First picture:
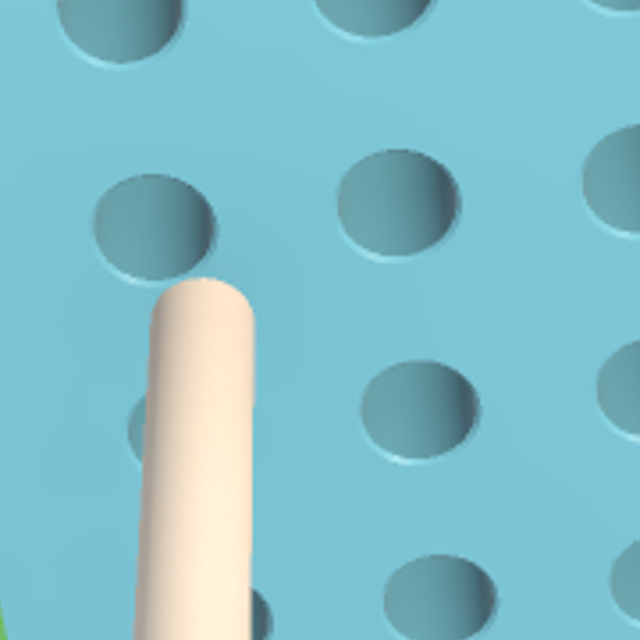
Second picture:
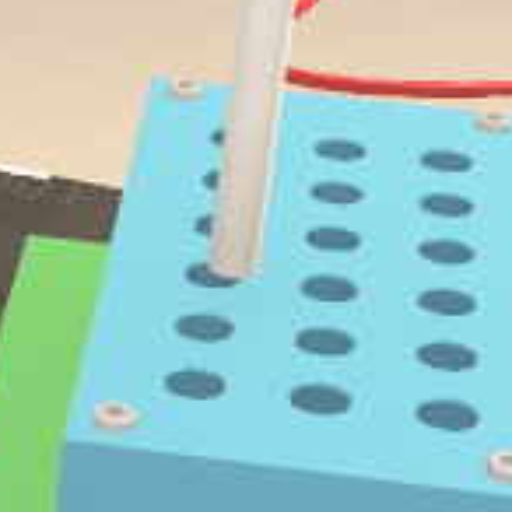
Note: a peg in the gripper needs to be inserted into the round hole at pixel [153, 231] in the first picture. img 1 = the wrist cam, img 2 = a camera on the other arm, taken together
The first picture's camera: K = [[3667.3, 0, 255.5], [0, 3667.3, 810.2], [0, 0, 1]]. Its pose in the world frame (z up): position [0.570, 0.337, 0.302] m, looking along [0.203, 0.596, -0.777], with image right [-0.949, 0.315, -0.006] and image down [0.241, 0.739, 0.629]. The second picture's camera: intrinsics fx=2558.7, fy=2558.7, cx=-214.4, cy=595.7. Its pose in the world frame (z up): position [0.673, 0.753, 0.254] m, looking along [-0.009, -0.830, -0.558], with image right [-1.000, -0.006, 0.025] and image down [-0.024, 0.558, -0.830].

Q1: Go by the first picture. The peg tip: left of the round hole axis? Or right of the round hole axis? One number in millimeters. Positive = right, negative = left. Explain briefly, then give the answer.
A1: Tip at (202, 323), round hole at (153, 231)
Gap along the axis ≈ 3.7 mm
Pushed straight in, it lands at (203, 292)
Its miss has a component of 52.5 px right
Scale that way ≈ 15.87 px/mm
Offset = 52.5 / 15.87 = 3.3 mm
So: 3.3
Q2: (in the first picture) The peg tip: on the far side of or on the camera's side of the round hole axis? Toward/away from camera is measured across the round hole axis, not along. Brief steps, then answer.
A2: The first picture: tip at (202, 323), round hole at (153, 231)
The second picture: tip at (232, 267), round hole at (211, 274)
Let g be the gap along the axis, d the offset away from the first picture's camera, and s the offset to the right in the first picture
s ≈ 3.3 mm
In the first picture it looks 5.5 mm out along the axis: 0.5 g + 0.87 d - 0.01 s = 5.5
In the second picture it looks 1.2 mm out along the axis: 0.9 g - 0.43 d - 0.08 s = 1.2
Solving: g = 3.7 mm, d = 4.3 mm
So: far side
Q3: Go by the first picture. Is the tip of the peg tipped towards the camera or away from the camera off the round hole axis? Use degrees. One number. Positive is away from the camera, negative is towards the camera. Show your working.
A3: If it were straight, the peg would be seen about 31° from end-on
It's seen about 31° from end-on
Its back end leans 31 - 31 = 0°
So: 0
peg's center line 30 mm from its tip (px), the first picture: (193, 603)
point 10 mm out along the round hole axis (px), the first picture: (148, 315)
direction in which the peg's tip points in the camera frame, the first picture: [0.01, -0.63, 0.78]
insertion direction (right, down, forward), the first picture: [0.01, -0.63, 0.78]
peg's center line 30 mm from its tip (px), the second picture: (261, 49)
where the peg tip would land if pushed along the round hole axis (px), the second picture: (228, 292)
